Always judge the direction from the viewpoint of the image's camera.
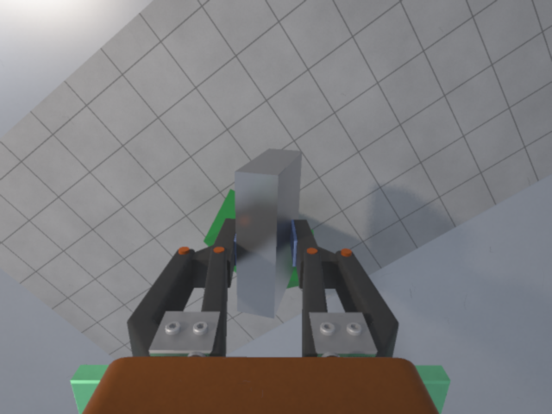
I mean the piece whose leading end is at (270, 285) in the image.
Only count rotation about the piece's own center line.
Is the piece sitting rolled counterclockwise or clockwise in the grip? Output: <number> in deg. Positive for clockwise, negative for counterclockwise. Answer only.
16
